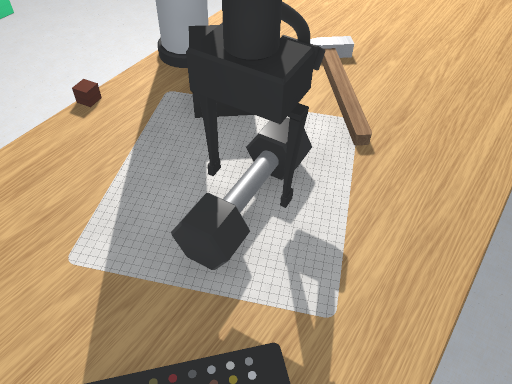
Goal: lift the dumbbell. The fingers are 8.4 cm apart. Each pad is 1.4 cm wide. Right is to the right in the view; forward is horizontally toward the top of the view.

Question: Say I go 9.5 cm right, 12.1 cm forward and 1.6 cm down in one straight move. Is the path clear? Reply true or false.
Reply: false
